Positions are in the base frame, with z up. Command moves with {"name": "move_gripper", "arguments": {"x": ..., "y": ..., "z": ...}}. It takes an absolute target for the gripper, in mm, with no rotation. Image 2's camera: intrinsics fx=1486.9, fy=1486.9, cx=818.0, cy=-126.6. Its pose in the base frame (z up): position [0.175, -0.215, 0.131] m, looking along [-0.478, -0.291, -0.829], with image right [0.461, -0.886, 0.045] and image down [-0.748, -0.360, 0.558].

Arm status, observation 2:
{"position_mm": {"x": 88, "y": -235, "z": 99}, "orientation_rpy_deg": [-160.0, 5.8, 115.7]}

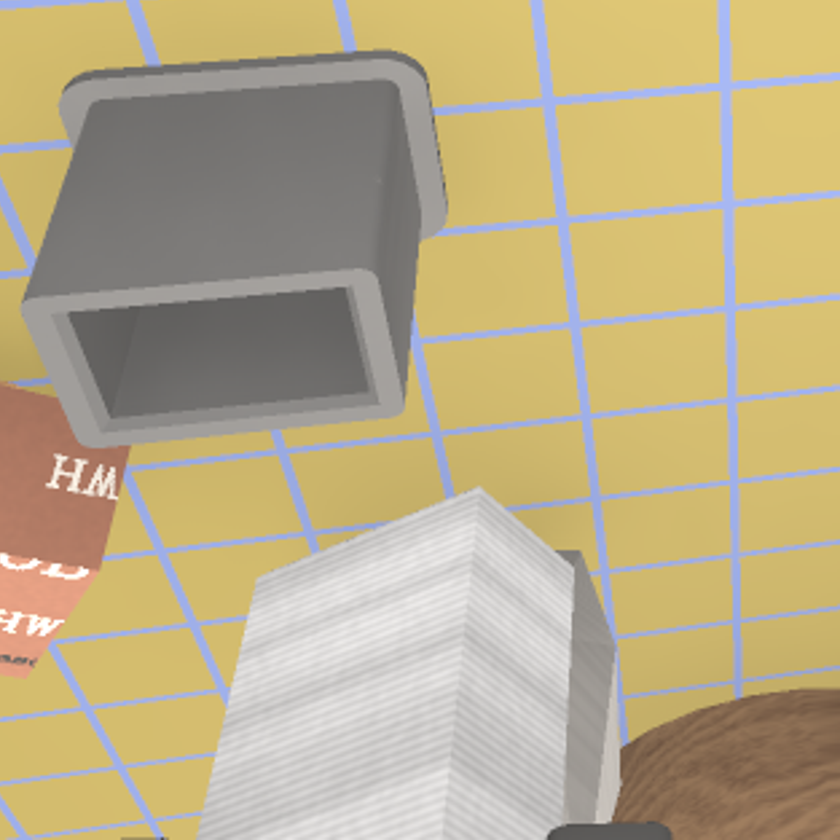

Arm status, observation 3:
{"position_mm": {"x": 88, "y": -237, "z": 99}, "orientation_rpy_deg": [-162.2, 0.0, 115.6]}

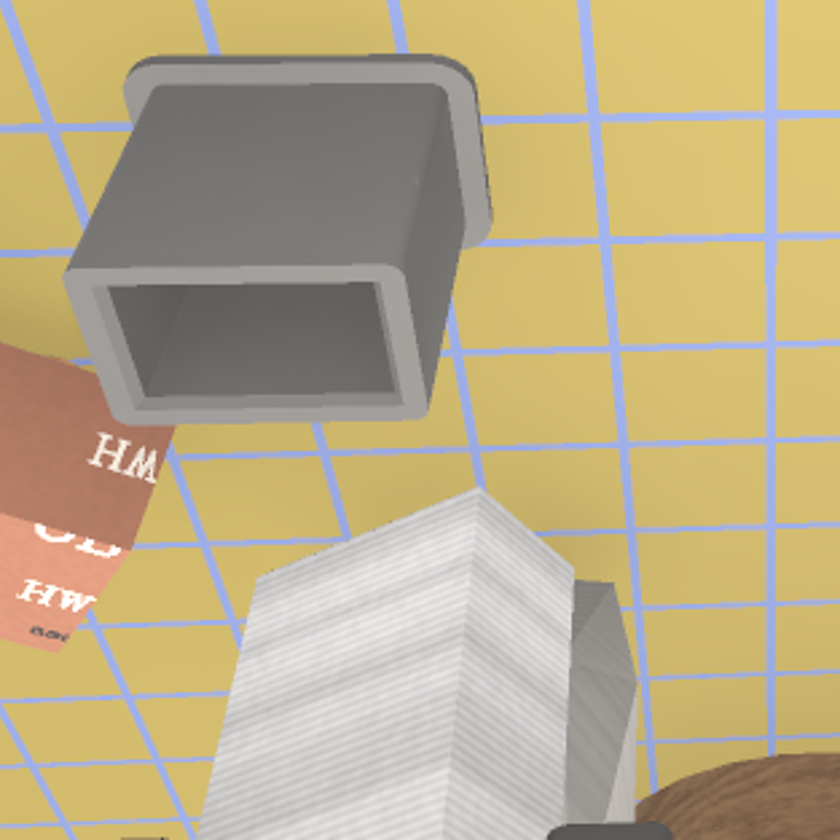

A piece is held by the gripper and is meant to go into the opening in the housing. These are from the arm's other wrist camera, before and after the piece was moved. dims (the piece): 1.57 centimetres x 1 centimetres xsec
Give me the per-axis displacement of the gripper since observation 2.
{"x": 0, "y": -2, "z": 0}

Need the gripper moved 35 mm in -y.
{"name": "move_gripper", "arguments": {"x": 88, "y": -272, "z": 99}}

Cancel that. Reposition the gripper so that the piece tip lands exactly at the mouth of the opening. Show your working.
Now at {"x": 88, "y": -237, "z": 99}
Move by {"x": -5, "y": 13, "z": -15}
x: 88 - 5 = 83
y: -237 + 13 = -224
z: 99 - 15 = 84
Final answer: {"name": "move_gripper", "arguments": {"x": 83, "y": -224, "z": 84}}
